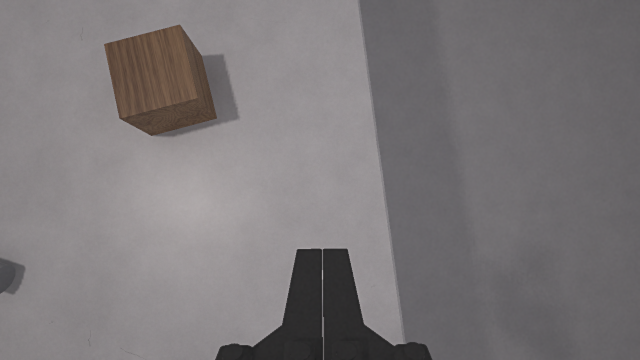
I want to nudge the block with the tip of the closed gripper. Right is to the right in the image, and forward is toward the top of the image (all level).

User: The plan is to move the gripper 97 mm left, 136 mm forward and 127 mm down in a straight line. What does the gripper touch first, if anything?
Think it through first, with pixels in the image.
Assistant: Path of the gripper's tip: (322, 262) to (189, 56)
Height above the table: 151 mm to 24 mm
After 170 mm, a finger hits the block at (194, 85).
Answer: The block
